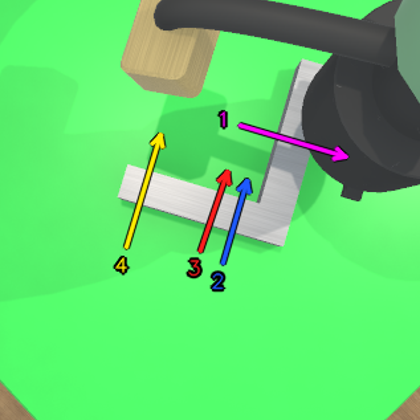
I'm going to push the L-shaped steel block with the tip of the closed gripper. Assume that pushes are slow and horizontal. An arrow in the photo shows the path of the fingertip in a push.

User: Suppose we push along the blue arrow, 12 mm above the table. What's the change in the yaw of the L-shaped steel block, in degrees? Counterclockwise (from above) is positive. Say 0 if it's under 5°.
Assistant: 0

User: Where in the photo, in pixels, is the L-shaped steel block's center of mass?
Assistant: [247, 174]
